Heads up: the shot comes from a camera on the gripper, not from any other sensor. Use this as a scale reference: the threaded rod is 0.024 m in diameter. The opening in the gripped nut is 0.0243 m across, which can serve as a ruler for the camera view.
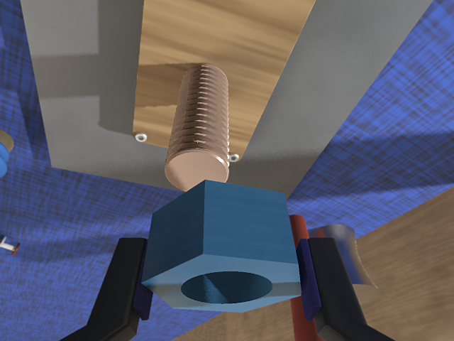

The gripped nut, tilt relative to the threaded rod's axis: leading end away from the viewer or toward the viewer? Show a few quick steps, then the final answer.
If it were straight, the gripped nut would be seen about 57° from end-on
It's seen about 59° from end-on
Its rear end leans 59 - 57 = 2° away from the viewer, so its leading end points toward the viewer
So: Toward
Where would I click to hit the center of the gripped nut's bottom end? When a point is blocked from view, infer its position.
[225, 222]
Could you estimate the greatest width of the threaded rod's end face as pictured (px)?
61 px
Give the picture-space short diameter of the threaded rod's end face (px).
41 px
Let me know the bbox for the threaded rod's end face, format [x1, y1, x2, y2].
[166, 152, 226, 193]
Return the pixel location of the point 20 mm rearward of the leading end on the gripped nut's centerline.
[226, 287]
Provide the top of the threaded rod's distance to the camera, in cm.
10.5 cm
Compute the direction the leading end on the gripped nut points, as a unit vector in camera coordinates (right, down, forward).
[-0.03, -0.75, 0.66]
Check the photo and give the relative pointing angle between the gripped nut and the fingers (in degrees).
3°
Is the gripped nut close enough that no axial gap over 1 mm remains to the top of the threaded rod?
No
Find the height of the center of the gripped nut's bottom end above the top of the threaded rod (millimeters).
20.3 mm
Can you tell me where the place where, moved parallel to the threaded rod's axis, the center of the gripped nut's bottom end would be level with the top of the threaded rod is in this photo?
[225, 174]
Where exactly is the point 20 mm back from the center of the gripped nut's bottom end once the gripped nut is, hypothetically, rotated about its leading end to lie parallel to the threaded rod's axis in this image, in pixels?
[224, 286]
